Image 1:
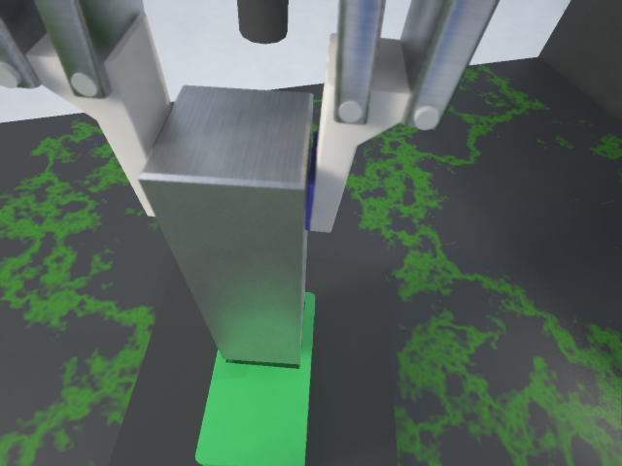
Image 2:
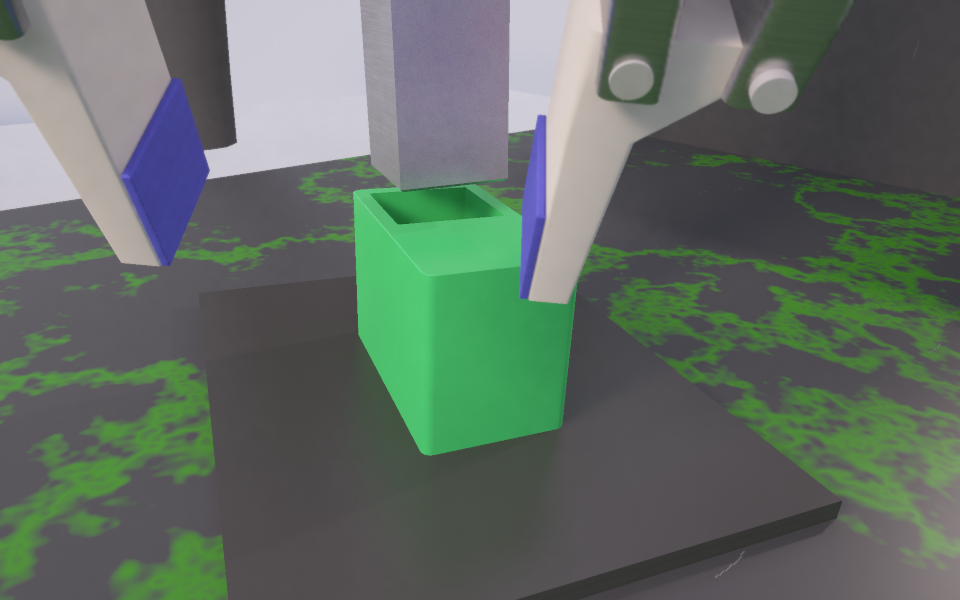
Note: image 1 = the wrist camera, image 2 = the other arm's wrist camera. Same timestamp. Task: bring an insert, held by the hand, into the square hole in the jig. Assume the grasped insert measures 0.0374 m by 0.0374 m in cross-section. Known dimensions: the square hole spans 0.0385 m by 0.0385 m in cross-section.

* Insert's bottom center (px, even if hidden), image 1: (266, 326)
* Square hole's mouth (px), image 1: (267, 330)
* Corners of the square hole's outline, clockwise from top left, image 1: (238, 295), (305, 301), (299, 369), (225, 362)
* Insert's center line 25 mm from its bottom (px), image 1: (263, 304)
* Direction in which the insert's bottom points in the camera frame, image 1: [-0.03, 0.60, 0.80]
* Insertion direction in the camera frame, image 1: [-0.08, 0.59, 0.80]
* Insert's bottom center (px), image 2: (437, 174)
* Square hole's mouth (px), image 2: (434, 204)
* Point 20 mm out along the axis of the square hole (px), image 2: (435, 148)
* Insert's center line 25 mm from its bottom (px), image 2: (434, 100)
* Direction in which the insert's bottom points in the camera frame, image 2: [0.00, 0.91, 0.42]
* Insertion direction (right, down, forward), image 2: [-0.04, 0.91, 0.41]
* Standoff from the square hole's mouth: 11.6 mm
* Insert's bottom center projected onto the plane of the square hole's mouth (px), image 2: (436, 206)
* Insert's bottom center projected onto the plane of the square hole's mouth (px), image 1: (266, 334)
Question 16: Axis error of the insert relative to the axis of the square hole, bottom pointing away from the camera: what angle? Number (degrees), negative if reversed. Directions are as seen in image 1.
-1.1
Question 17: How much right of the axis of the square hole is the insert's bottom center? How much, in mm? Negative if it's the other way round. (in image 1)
-0.6
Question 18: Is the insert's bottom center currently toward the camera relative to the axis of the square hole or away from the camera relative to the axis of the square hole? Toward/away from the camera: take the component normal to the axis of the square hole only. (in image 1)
Toward
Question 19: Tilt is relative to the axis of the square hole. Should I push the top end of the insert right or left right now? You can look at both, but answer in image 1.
Right
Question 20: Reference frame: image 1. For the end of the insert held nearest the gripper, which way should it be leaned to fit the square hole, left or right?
right
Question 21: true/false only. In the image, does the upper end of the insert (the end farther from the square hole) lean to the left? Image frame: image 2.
true
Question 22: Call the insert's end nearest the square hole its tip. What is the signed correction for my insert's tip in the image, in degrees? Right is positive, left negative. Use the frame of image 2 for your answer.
-2.6°
